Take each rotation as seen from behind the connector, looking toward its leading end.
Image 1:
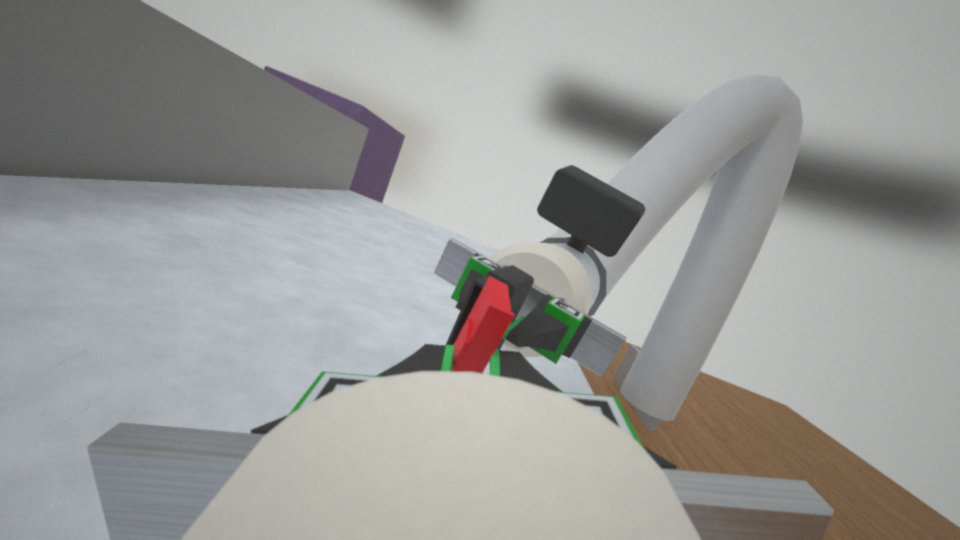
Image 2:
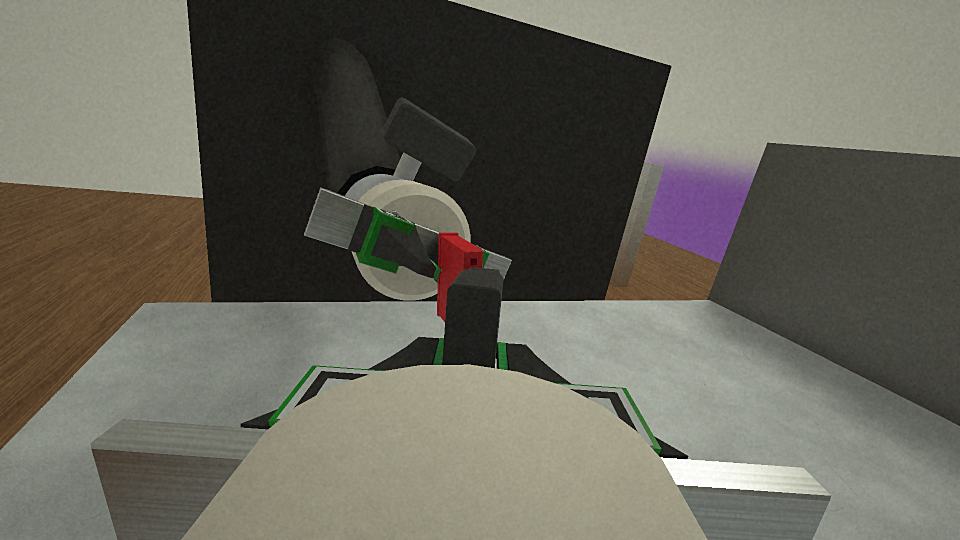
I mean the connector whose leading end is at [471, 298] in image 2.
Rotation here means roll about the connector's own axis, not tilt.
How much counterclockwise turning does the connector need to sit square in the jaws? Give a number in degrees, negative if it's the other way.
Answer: 21
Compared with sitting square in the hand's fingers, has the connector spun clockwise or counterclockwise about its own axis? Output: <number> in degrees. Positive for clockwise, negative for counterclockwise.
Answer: 21
